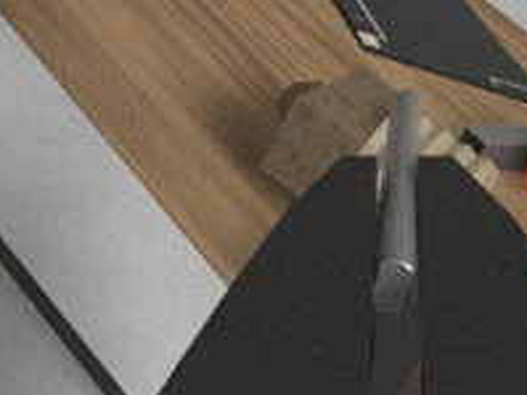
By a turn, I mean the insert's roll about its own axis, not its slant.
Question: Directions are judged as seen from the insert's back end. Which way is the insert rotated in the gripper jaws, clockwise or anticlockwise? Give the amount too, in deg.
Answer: Clockwise, 19 deg

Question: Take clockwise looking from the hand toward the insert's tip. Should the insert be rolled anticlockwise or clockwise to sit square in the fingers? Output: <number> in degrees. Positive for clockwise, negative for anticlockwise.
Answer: -19
